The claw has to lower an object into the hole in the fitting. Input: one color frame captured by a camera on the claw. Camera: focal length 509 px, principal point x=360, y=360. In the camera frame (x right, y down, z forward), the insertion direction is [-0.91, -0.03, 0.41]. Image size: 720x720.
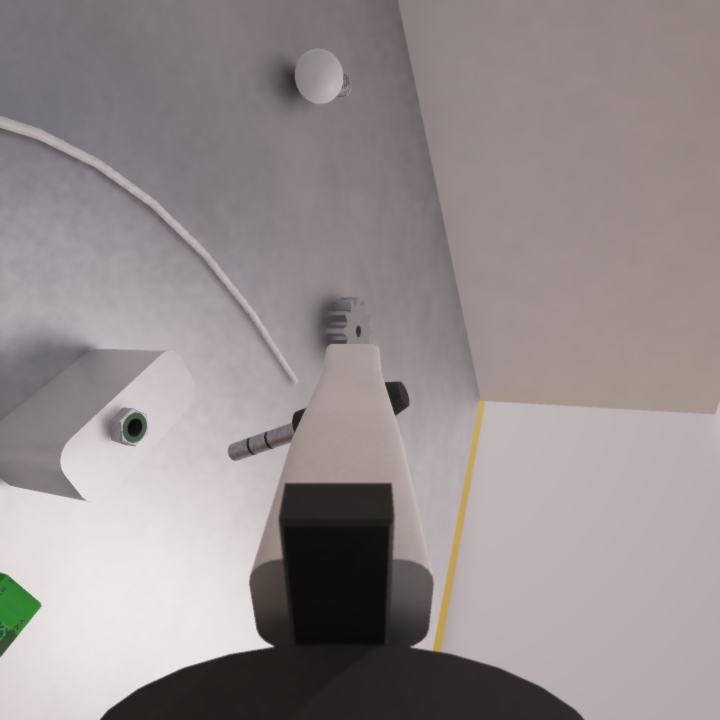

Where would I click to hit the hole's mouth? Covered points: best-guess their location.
x=134, y=427
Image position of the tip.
x=231, y=453
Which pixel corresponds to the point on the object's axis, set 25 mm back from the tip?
x=290, y=433
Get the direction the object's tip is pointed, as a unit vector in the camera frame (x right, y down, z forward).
[-0.88, 0.33, 0.35]
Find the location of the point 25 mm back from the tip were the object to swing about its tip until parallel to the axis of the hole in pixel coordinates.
x=292, y=460
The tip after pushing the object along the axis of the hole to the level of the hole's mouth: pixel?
x=162, y=444
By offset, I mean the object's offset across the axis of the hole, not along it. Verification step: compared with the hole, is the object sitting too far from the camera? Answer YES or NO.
YES
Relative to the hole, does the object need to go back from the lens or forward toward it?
Forward toward the lens, 14.5 mm.
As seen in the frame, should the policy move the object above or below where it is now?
Above
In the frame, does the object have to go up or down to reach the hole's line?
It has to go up in the frame.
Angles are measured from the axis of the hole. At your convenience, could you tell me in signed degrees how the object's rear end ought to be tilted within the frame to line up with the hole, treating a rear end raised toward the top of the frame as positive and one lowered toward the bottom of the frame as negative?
-21°
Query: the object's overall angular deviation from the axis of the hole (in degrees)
21
